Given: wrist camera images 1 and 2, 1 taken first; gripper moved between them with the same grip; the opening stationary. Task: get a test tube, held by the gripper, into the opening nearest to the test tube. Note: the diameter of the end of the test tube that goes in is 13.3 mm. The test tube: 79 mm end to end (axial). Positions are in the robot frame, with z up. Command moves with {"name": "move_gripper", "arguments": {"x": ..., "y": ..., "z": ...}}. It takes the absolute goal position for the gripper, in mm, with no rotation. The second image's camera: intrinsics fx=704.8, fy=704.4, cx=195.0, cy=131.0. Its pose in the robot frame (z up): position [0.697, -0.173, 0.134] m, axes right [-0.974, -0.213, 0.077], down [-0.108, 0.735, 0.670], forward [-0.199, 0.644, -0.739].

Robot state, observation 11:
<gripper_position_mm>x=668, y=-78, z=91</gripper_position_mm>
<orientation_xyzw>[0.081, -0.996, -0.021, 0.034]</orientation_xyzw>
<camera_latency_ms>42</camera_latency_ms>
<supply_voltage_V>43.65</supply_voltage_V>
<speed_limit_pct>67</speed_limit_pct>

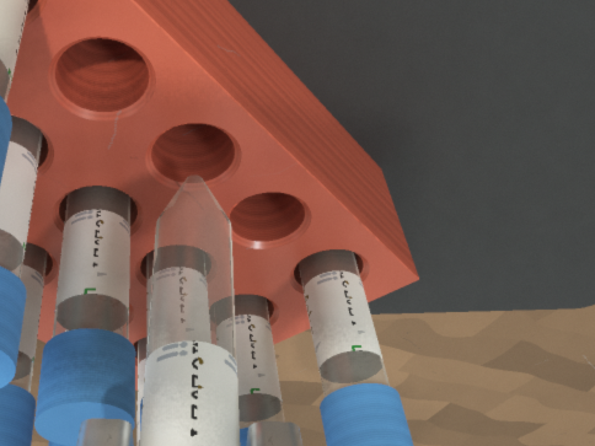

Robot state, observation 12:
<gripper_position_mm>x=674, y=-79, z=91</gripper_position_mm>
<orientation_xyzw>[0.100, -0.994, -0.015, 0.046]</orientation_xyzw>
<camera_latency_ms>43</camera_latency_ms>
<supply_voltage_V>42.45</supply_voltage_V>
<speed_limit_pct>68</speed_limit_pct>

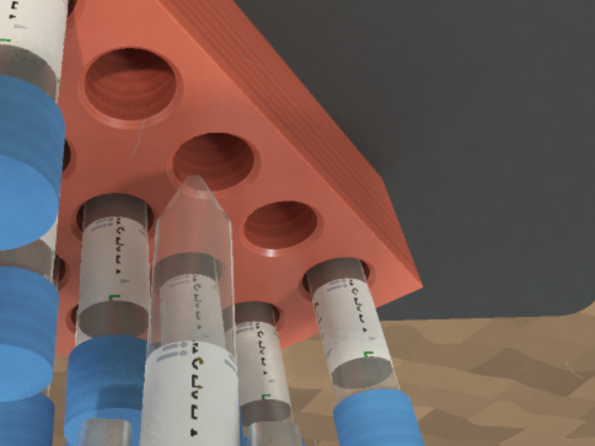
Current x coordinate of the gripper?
674 mm
